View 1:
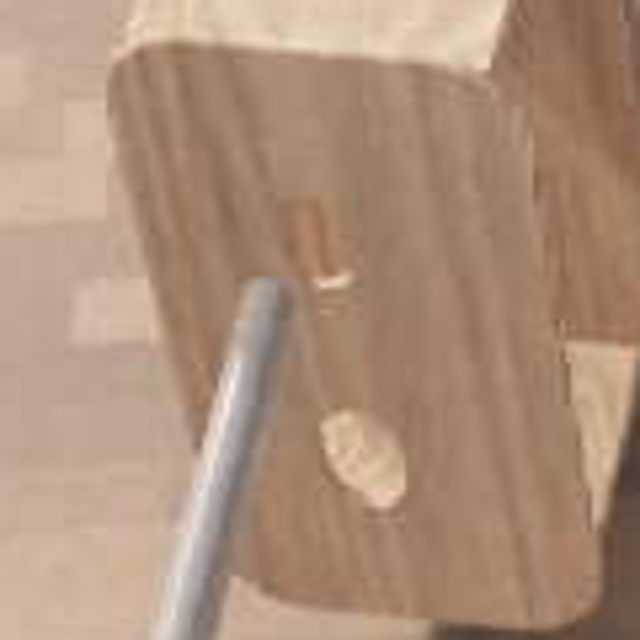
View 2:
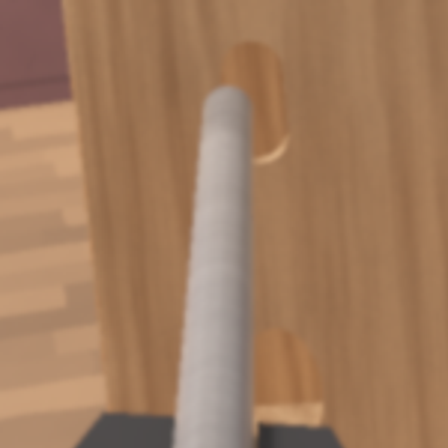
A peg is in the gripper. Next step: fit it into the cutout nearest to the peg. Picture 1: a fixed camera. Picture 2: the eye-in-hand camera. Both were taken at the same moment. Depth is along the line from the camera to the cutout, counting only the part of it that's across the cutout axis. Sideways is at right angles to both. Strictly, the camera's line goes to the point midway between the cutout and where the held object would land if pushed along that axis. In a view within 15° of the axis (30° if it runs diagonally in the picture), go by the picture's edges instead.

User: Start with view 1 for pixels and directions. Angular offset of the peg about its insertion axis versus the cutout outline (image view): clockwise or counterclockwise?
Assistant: clockwise
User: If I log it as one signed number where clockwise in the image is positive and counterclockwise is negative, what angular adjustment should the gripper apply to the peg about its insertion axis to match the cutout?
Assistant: -9°
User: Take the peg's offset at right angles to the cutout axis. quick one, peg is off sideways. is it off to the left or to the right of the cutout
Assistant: to the left
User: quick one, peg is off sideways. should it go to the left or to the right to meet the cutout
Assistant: to the right
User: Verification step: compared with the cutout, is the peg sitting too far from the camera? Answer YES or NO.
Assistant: YES
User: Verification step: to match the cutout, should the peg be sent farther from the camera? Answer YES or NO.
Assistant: NO
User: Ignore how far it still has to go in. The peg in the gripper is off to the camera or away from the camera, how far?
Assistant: Away from the camera, 1.5 mm.
